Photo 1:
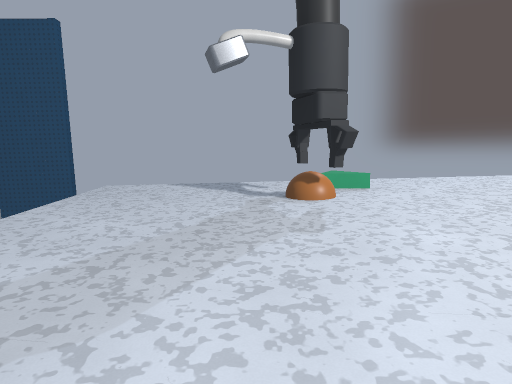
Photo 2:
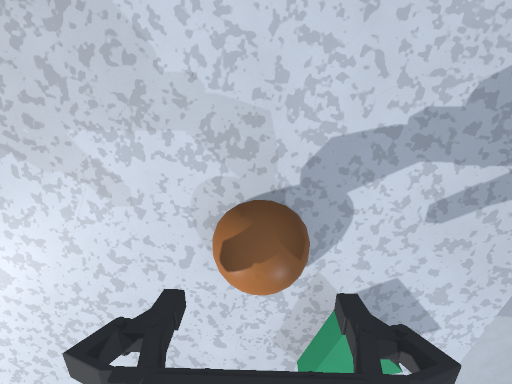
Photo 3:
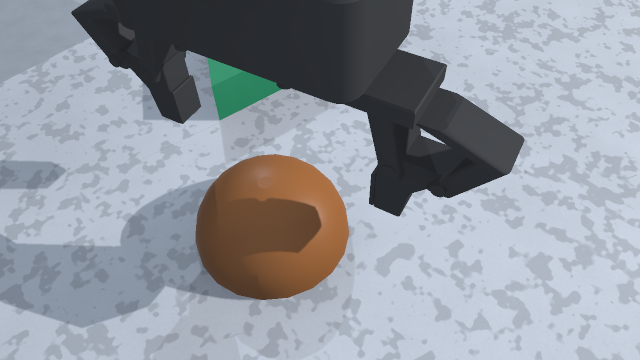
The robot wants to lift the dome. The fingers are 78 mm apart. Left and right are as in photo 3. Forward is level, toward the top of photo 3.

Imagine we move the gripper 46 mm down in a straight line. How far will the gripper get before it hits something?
About 38 mm
